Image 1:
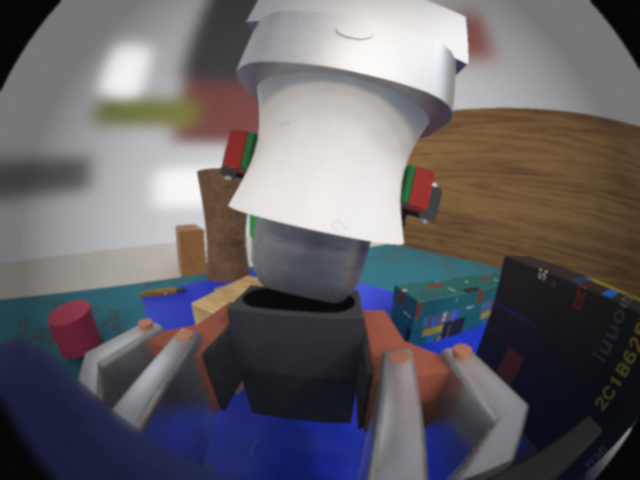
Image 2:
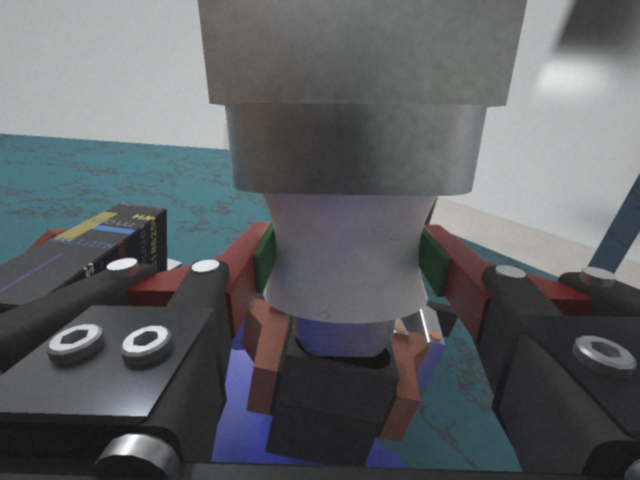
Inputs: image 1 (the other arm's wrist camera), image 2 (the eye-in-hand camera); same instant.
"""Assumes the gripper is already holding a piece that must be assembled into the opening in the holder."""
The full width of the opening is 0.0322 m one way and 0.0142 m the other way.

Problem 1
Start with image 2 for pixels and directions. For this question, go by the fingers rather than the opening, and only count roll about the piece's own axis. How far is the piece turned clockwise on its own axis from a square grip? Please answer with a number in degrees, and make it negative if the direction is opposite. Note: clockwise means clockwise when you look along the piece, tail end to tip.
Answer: 0

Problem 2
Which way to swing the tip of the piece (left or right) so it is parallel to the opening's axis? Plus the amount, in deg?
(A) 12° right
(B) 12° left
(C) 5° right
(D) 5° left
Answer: B

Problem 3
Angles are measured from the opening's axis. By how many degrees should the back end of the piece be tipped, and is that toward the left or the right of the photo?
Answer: 12°, toward the right.

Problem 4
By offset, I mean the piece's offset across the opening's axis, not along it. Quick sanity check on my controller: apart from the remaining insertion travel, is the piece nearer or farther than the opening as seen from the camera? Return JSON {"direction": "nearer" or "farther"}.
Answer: {"direction": "nearer"}

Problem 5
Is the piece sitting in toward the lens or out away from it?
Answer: in

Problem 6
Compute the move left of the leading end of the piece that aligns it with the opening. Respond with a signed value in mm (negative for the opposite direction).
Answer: 0

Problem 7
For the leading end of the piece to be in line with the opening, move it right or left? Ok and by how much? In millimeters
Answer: 0 mm
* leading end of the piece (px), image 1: (301, 287)
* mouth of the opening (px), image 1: (297, 299)
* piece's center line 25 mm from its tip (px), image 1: (319, 199)
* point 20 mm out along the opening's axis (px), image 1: (295, 227)
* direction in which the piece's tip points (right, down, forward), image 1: [-0.22, 0.96, 0.20]
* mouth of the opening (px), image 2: (343, 346)
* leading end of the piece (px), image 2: (342, 344)
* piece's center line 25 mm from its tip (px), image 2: (345, 274)
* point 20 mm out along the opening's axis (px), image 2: (358, 295)
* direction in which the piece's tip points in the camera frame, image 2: [-0.01, 0.94, 0.35]
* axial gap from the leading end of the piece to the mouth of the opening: 3 mm
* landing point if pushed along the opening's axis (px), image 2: (340, 350)
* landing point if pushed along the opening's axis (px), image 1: (301, 296)
